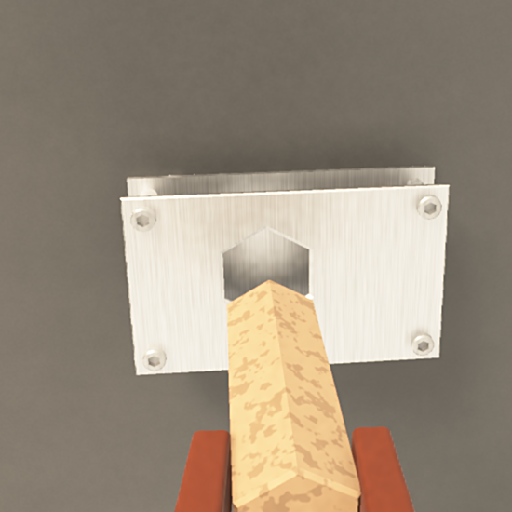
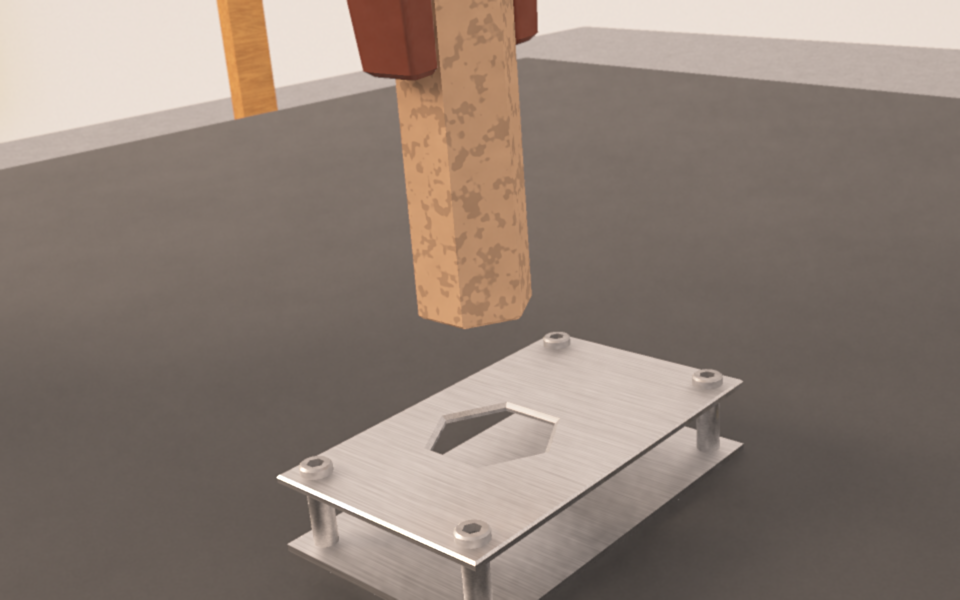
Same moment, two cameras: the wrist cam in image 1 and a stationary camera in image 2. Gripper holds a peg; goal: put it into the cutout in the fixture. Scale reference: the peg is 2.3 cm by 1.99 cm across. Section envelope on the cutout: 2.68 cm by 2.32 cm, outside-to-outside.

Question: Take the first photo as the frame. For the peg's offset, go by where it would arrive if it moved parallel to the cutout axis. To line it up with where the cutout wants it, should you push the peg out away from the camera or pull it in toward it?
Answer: Push out

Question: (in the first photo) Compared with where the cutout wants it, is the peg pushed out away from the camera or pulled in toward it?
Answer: Pulled in

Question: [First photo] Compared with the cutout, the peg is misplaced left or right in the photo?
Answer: Left

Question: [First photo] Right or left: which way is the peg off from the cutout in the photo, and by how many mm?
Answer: Left, 0.6 mm

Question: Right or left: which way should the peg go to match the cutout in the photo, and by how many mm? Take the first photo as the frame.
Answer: Right, 0.6 mm
